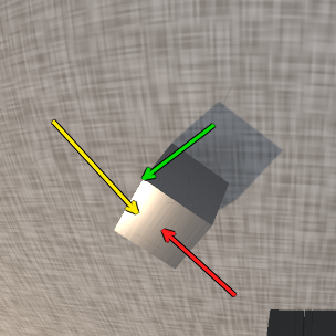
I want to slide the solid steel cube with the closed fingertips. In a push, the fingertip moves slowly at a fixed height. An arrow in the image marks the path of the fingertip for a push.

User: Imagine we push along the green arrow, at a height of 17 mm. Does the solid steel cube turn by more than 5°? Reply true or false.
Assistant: true
